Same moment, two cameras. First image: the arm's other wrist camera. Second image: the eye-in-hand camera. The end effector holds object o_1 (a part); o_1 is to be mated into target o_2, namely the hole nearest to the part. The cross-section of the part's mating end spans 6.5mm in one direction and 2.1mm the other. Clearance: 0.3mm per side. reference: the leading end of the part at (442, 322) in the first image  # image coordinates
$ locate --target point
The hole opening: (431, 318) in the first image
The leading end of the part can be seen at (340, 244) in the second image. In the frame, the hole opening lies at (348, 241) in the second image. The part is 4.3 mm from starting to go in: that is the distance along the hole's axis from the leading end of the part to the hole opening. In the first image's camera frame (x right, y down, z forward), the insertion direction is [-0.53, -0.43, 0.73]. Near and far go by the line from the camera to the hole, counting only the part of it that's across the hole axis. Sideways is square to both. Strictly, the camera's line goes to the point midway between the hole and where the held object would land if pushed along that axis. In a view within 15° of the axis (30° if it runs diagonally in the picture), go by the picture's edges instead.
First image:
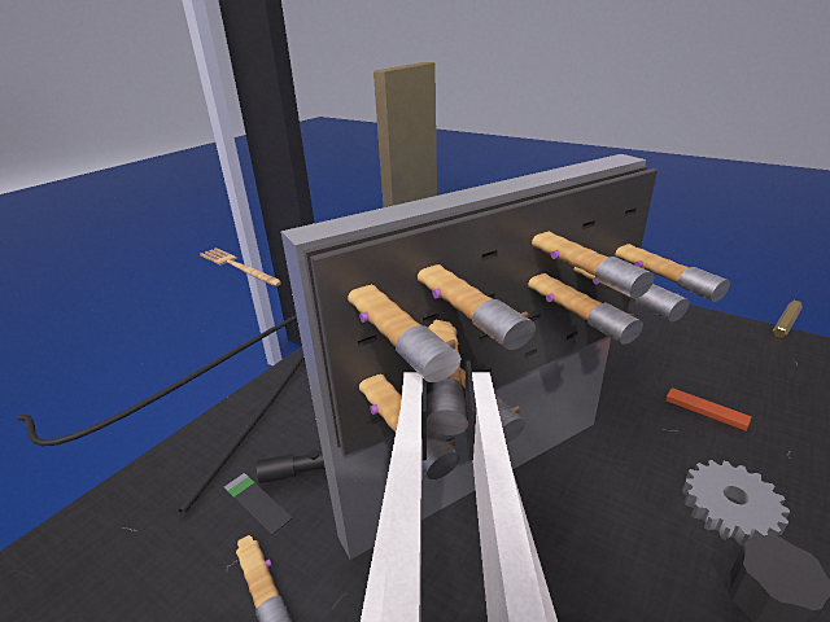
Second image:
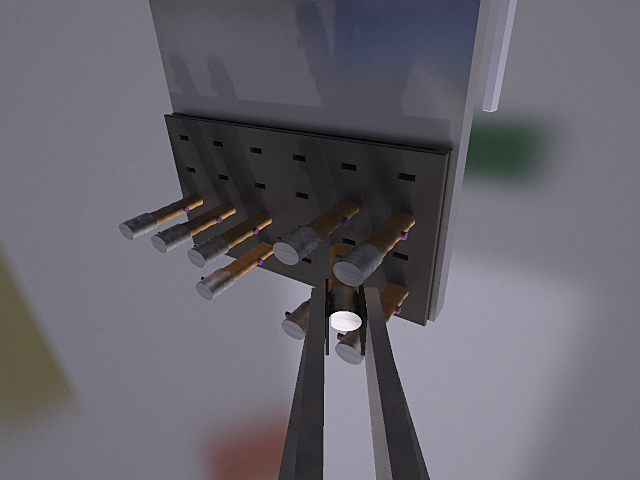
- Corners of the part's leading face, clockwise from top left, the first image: (435, 319), (449, 322), (448, 325), (435, 323)
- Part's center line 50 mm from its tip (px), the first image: (447, 420)
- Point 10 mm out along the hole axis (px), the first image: (447, 331)
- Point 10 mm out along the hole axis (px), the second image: (337, 251)
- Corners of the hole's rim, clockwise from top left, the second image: (342, 237), (355, 241), (355, 246), (342, 242)
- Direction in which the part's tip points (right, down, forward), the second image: [0.00, -0.51, 0.86]
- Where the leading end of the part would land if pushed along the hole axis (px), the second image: (345, 240)
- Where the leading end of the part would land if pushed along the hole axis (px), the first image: (435, 317)
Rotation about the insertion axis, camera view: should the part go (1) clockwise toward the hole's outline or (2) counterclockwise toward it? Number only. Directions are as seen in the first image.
2
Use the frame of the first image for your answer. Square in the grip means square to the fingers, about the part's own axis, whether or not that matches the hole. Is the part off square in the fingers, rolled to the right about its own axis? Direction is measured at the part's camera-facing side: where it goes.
Yes
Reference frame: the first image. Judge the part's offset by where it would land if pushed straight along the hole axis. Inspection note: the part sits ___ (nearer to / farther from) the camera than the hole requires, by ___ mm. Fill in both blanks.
Farther from, 1.2 mm
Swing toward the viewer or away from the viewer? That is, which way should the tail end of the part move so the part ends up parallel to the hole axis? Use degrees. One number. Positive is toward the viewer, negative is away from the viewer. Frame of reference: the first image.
-23
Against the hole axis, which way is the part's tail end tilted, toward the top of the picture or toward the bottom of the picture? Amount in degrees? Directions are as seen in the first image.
Down, 23°
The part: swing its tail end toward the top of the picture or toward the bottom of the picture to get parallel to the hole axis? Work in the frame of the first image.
Up
